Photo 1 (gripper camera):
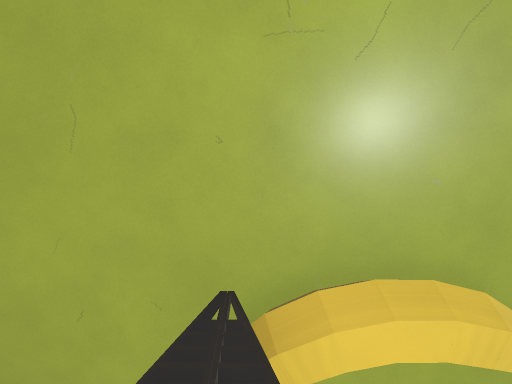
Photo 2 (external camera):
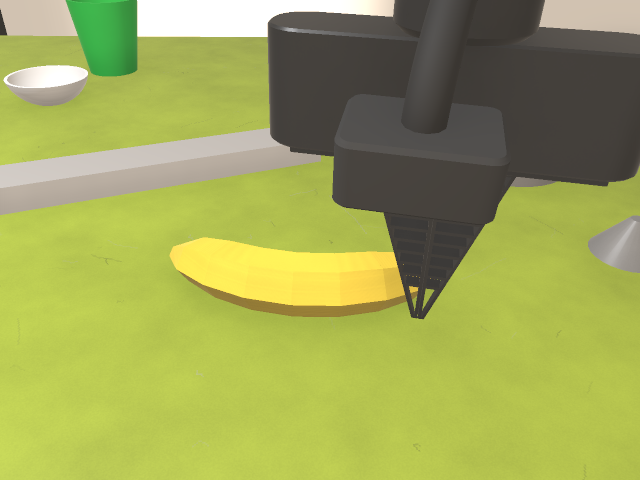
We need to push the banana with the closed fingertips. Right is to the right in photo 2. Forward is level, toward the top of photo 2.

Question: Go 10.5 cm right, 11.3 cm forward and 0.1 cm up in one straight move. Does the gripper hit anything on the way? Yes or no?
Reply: No
